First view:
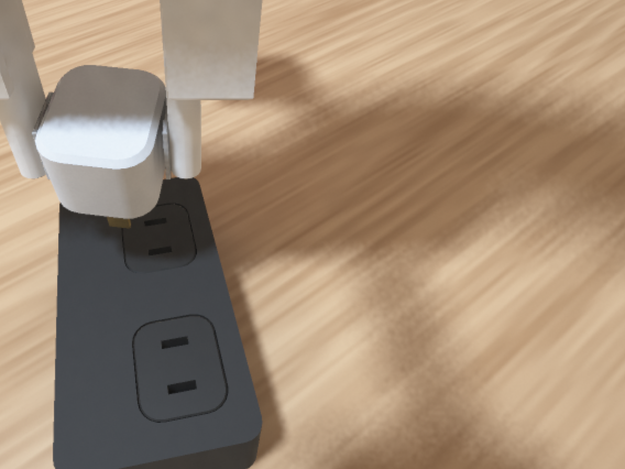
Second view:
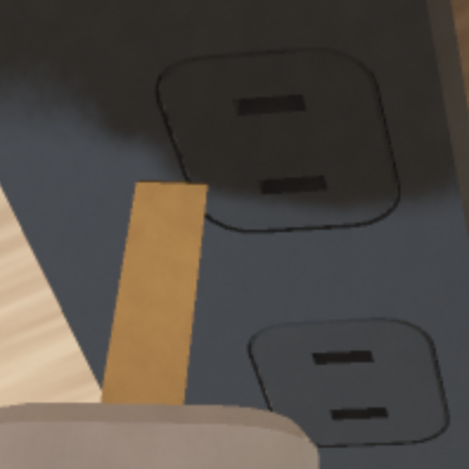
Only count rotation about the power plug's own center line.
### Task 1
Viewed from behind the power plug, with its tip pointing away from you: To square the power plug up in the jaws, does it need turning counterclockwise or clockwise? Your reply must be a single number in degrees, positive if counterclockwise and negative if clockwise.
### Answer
+7
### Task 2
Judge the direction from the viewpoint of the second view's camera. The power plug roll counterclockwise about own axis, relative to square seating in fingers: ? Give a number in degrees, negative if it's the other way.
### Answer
-7
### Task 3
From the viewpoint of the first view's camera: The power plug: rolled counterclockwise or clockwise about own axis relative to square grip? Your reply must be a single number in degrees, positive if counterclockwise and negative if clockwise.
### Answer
-7
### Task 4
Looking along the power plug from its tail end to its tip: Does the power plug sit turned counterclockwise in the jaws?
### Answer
no
